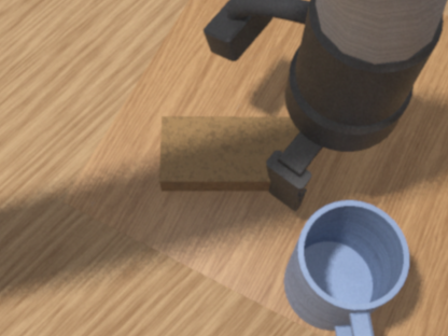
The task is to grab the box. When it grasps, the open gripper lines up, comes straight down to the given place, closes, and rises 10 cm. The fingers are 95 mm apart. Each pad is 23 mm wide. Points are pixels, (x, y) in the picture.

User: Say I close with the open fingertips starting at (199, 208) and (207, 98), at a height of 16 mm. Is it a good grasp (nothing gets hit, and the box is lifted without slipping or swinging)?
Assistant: Yes.
